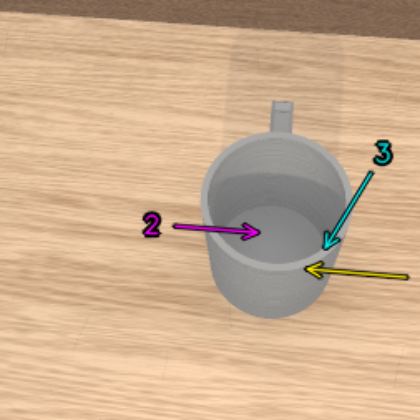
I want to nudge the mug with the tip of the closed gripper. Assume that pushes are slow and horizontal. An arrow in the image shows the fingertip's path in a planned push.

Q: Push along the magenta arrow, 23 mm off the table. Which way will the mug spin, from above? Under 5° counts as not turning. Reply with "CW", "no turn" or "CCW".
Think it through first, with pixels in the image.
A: The push goes from (175, 226) to (257, 232).
In the image, it goes mostly right.
The center of mass is at (273, 225). Projected to the push's height, it's at (272, 235).
The push's line passes through the center of mass.
Pushing right, through the center of mass, slides it with almost no turn.
Answer: no turn
